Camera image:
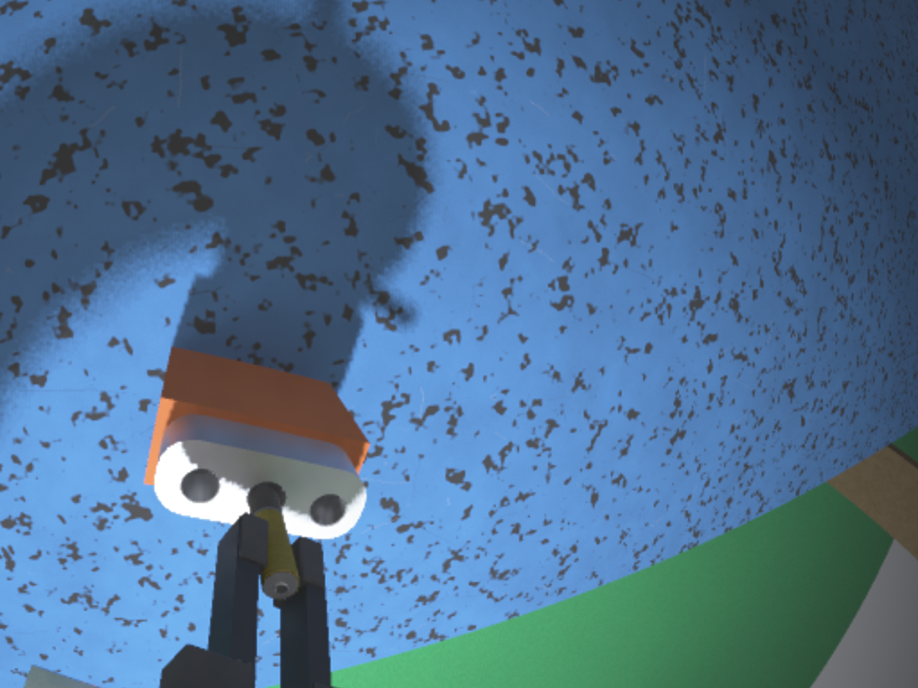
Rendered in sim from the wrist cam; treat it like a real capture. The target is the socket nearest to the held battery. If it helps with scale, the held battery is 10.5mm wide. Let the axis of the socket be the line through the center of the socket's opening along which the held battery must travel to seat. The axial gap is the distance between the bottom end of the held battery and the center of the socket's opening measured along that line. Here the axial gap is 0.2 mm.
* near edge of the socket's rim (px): (262, 483)
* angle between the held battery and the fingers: 14 degrees
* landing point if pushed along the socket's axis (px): (263, 499)
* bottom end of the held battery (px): (263, 499)
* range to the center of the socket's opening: 17.7 cm
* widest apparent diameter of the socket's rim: 37 px
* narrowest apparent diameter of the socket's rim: 31 px
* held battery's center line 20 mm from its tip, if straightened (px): (270, 533)
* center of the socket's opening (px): (266, 499)
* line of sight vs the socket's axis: 32 degrees
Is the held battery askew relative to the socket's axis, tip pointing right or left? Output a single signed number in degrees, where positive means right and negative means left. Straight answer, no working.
0
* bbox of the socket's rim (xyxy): [247, 482, 284, 514]
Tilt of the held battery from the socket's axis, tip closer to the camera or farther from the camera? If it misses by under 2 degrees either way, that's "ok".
ok
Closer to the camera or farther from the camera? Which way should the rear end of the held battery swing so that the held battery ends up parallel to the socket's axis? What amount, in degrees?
1 degree closer
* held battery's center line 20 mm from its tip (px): (270, 534)
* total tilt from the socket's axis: 1 degree
